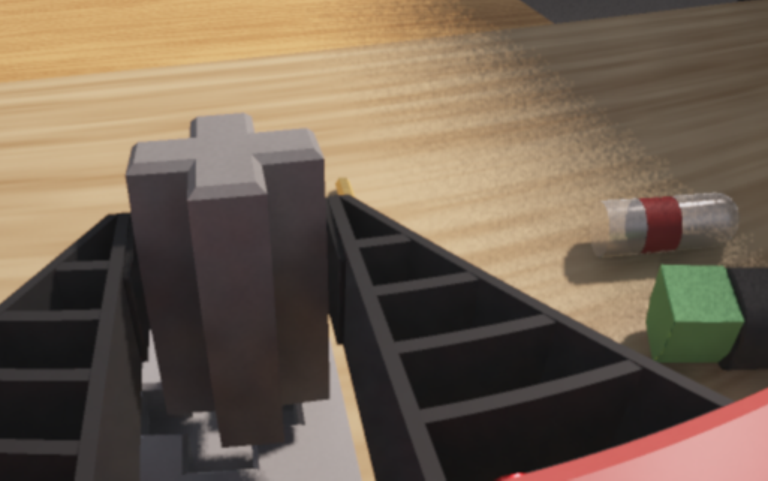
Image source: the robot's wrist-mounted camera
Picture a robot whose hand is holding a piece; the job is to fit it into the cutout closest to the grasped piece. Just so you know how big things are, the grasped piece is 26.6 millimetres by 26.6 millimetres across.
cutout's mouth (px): (217, 405)
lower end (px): (247, 394)
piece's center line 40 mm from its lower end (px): (226, 189)
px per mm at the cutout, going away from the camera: 4.2
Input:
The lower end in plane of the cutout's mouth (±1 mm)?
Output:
no
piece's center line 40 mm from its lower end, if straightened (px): (230, 206)
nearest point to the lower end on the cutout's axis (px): (214, 387)
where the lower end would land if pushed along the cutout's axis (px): (249, 412)
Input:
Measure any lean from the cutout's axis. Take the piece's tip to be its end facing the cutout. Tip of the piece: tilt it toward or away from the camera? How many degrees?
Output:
Away, 7°
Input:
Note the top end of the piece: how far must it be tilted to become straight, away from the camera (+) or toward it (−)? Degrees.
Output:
-7°
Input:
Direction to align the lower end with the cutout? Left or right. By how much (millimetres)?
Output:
left, 5.4 mm
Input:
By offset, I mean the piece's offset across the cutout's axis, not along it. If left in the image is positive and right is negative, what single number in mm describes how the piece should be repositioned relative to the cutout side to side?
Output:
+5.4 mm
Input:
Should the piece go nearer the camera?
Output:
No
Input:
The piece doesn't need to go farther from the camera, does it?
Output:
Yes, it does.
